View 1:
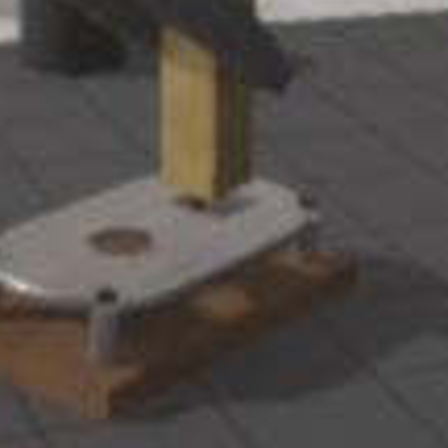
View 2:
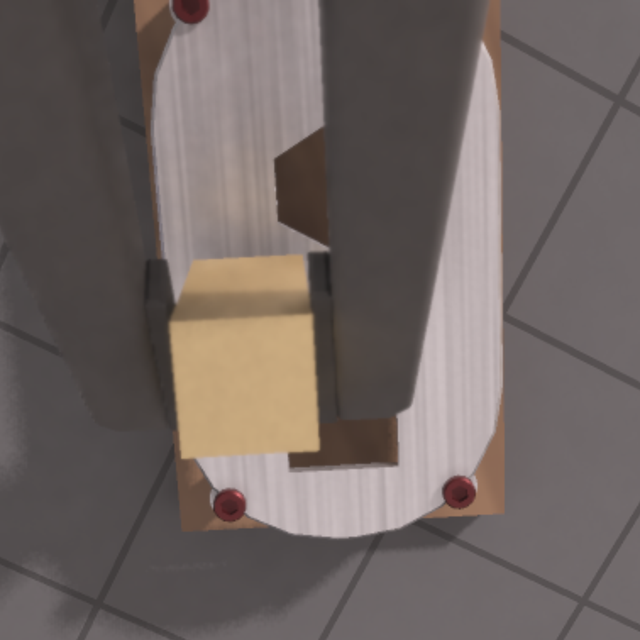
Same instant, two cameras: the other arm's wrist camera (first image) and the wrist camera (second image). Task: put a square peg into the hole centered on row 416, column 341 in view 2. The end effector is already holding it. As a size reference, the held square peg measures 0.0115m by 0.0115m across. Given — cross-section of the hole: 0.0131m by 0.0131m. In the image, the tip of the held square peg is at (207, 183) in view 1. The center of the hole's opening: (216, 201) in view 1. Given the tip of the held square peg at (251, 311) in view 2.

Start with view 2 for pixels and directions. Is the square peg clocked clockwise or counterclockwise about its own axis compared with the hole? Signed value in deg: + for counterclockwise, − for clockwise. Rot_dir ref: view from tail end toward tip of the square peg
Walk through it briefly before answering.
Across its tip, its midline runs from (197, 314) to (305, 308)
Matched to the hole, that would run from (197, 314) to (305, 308)
So it's rolled about 0°
=> 0
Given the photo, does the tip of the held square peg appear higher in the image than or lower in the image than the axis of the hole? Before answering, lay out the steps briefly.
Tip at (251, 311), hole at (341, 416)
Gap along the axis ≈ 9.9 mm
Pushed straight in, it lands at (253, 294)
Its miss has a component of 122.8 px toward the top of the picture
Scale that way ≈ 8.49 px/mm
Offset = 122.8 / 8.49 = 14.5 mm
=> higher
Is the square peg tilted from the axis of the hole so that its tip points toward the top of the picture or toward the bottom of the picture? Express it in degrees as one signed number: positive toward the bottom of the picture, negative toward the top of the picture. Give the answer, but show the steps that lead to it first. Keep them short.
Tip at (251, 311)
30 mm back along its center line: (246, 373)
If it were straight, that would be at (242, 379)
The difference has a component of 5.5 px toward the top of the picture
At about 11.38 px/mm, that's 5.5 / 11.38 = 0.5 mm
Its tail end leans asin(0.5 / 30) = 1° that way, so its tip points toward the bottom of the picture
=> 1
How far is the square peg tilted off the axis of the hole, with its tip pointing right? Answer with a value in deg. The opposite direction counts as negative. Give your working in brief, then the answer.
Tip at (251, 311)
30 mm back along its center line: (246, 373)
If it were straight, that would be at (242, 379)
The difference has a component of 4.8 px right
At about 11.7 px/mm, that's 4.8 / 11.7 = 0.4 mm
Its tail end leans asin(0.4 / 30) = 1° that way, so its tip points left
=> -1
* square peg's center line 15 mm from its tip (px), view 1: (208, 101)
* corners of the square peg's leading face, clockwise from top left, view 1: (161, 185), (202, 167), (252, 182), (212, 200)
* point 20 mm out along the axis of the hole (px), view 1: (220, 98)
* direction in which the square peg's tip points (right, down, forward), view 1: [-0.02, 0.98, 0.22]
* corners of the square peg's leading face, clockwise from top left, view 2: (193, 260), (302, 254), (308, 361), (201, 367)
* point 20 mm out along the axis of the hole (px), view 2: (348, 468)
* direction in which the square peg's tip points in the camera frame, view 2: [-0.05, -0.30, 0.95]
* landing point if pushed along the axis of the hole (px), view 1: (205, 237)
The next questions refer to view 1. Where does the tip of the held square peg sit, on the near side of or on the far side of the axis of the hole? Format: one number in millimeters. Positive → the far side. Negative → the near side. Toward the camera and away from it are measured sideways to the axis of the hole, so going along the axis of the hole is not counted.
-17.4
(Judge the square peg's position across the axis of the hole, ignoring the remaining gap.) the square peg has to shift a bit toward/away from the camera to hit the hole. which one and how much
away, 17.4 mm
